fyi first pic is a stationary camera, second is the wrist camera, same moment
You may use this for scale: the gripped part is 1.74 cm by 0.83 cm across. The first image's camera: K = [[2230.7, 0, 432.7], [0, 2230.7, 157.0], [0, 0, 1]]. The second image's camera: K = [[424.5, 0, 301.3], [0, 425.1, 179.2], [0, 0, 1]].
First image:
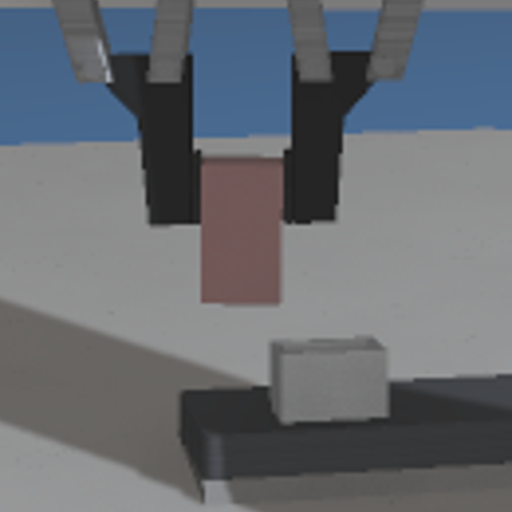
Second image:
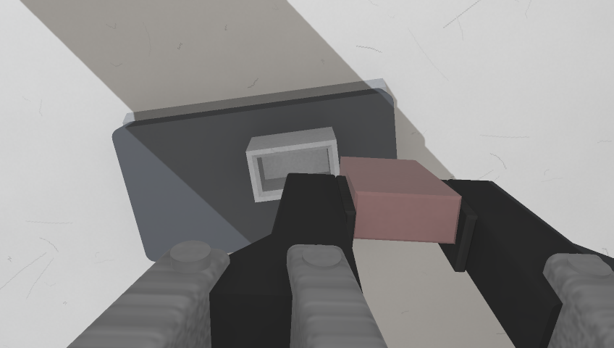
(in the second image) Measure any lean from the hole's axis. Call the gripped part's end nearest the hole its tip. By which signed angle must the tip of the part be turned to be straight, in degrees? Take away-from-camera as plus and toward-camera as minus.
-5.8°
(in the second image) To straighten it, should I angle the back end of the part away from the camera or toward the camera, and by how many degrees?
Away from the camera, 5.8 degrees
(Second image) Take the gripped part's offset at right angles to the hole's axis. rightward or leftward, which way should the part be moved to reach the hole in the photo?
leftward
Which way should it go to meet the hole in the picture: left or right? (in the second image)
Left
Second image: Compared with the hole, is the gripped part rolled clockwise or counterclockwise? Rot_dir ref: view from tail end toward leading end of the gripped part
Clockwise
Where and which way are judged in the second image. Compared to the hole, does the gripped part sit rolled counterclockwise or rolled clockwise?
Clockwise
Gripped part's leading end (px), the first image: (240, 299)
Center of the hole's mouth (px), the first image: (328, 345)
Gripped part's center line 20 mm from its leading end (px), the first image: (242, 211)
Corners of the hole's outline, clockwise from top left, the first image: (282, 343), (365, 339), (374, 347), (290, 351)
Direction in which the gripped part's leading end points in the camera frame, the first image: [-0.04, 0.98, 0.21]
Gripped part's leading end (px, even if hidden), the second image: (376, 175)
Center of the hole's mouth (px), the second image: (294, 171)
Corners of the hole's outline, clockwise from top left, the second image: (256, 159), (328, 149), (332, 184), (262, 193)
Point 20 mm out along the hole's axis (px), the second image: (294, 200)
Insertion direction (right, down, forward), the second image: [-0.01, -0.33, 0.94]
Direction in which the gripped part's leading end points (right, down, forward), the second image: [0.01, -0.24, 0.97]
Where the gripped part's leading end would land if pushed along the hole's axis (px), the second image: (368, 161)
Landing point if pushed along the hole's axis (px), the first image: (241, 349)
